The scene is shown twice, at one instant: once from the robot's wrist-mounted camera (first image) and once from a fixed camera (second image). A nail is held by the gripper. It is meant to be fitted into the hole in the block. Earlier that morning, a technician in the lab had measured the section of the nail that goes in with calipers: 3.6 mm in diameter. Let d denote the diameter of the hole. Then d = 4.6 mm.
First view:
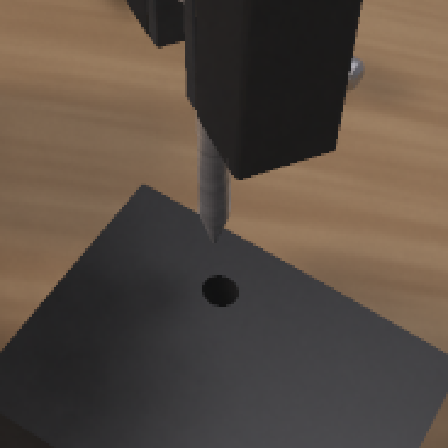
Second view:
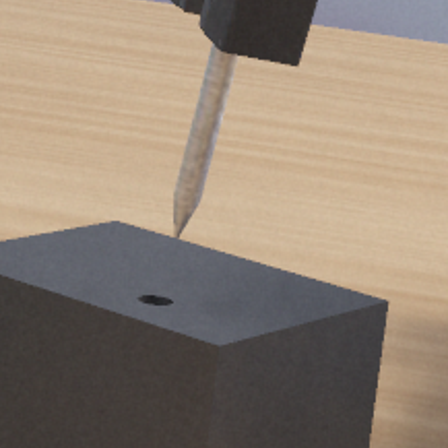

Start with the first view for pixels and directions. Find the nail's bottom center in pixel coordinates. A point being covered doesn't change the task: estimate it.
(214, 241)
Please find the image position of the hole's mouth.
(220, 290)
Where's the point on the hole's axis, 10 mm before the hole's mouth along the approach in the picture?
(232, 244)
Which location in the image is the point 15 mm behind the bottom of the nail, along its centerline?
(214, 153)
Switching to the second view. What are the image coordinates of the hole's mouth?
(155, 300)
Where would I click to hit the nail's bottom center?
(176, 237)
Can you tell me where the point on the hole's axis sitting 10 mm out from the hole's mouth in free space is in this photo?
(163, 224)
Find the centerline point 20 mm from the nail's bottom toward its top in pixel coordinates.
(215, 87)
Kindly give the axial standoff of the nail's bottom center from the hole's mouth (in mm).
8.8 mm
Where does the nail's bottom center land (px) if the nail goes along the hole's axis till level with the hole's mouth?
(168, 304)
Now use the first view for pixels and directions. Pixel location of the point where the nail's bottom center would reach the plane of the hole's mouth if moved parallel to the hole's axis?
(205, 282)
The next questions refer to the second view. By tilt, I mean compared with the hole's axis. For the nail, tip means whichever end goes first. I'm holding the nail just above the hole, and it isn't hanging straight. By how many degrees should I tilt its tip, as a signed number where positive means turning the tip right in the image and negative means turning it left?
8°
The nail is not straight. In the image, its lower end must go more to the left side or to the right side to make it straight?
right
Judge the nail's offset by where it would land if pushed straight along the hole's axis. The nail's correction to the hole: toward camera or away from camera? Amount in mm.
Away from camera, 1.3 mm.
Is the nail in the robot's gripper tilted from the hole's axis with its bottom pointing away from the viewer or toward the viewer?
away
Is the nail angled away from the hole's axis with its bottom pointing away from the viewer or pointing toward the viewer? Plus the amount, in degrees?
away, 3 deg
